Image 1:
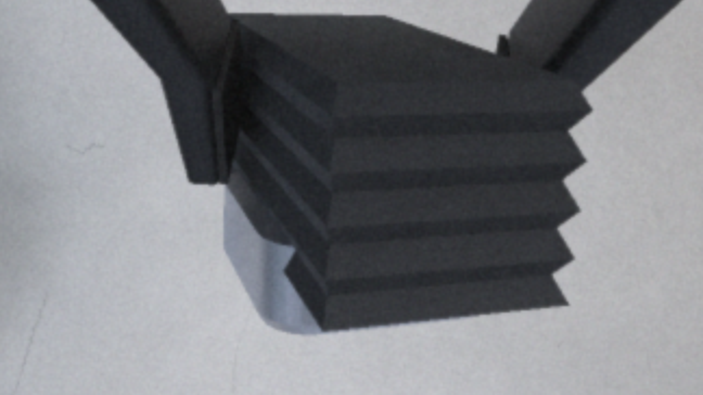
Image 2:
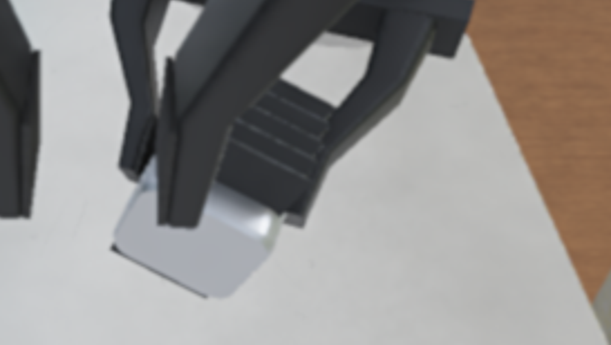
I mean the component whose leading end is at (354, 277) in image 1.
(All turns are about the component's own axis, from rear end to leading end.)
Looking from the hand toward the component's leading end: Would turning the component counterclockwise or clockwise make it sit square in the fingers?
Clockwise
